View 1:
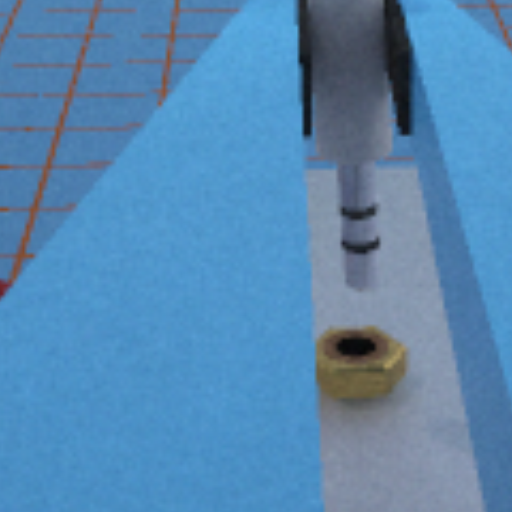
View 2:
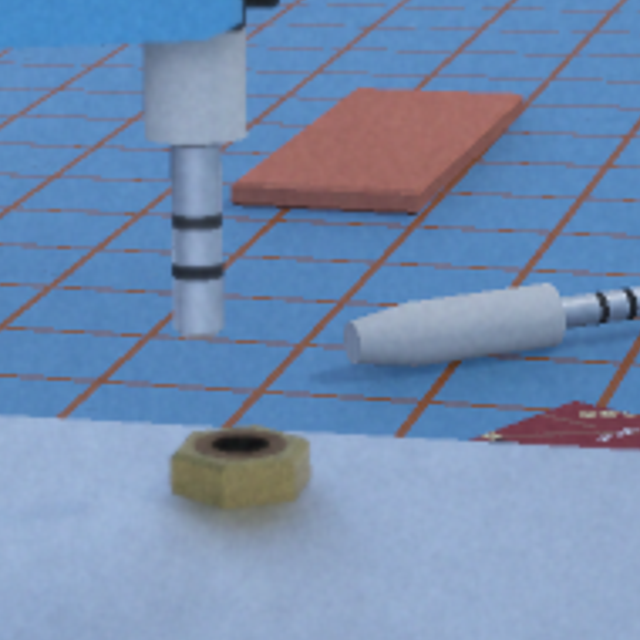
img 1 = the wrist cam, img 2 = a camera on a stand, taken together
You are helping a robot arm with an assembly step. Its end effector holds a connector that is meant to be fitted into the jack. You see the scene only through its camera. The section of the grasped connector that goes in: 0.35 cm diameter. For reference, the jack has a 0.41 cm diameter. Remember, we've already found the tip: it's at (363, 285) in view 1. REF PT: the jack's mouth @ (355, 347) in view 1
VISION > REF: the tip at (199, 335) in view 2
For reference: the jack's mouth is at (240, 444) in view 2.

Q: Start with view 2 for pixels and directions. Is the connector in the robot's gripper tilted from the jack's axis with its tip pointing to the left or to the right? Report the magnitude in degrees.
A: left, 1°
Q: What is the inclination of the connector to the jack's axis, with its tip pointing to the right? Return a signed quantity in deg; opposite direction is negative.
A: -1
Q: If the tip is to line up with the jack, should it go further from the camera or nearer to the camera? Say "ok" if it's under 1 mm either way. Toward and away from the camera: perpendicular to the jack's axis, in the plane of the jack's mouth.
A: ok
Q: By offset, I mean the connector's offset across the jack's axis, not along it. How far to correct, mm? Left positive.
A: -2.6 mm
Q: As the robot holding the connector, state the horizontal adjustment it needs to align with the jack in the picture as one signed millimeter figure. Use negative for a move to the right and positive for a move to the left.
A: -2.6 mm
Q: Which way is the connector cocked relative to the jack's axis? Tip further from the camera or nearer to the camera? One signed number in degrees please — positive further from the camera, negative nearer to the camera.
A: -3
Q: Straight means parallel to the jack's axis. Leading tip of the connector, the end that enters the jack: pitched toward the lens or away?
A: Toward the lens
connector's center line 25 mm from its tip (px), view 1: (347, 38)
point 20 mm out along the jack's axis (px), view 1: (355, 158)
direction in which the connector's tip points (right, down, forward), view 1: [0.05, 0.95, 0.30]
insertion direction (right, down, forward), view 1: [-0.01, 0.96, 0.29]
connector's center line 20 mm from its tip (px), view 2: (193, 49)
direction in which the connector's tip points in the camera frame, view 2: [0.03, 0.98, 0.18]
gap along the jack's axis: 8.0 mm
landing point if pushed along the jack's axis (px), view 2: (202, 444)
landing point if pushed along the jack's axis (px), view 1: (363, 359)
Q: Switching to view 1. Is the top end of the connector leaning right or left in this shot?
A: Left.
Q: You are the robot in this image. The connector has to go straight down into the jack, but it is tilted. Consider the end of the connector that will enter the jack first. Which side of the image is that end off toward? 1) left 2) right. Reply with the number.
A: 2
